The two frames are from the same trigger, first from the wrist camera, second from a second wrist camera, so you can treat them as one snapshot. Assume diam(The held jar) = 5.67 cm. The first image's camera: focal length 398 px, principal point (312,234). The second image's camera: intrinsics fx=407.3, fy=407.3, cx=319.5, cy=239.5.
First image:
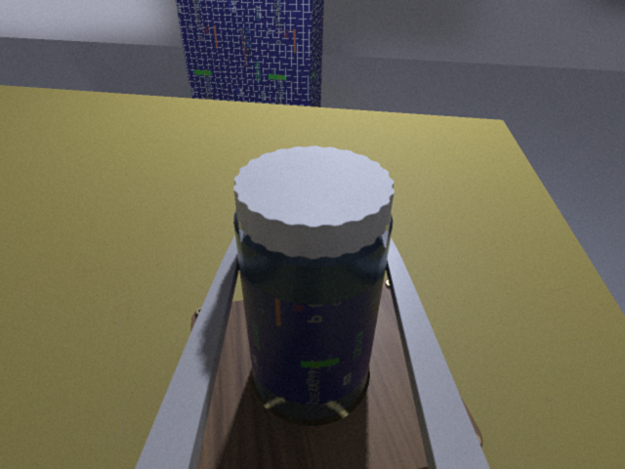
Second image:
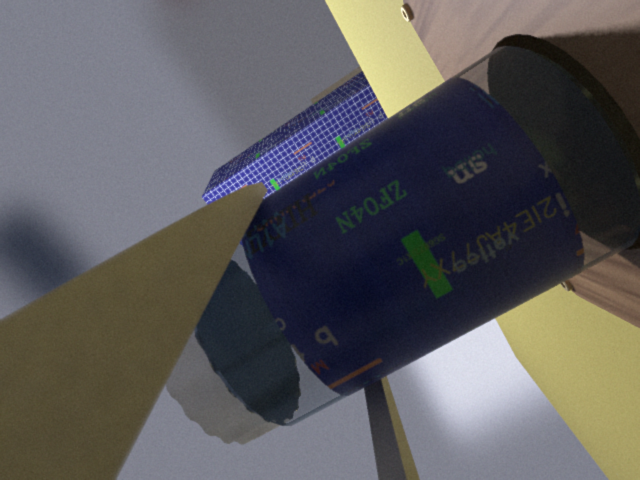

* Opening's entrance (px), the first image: (310,367)
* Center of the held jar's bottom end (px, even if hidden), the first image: (310,366)
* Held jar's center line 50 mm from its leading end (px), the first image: (311,295)
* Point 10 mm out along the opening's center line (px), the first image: (311,355)
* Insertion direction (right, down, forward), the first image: [-0.02, 0.80, 0.60]
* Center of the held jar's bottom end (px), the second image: (554,148)
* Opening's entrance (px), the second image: (557,147)
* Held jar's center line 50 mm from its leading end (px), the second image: (379,251)
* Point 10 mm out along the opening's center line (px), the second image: (519,169)
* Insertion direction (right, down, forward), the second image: [0.84, -0.51, -0.16]
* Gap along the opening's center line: 0.2 mm
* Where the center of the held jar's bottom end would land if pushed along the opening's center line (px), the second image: (555,147)
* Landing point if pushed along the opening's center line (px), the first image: (310,366)
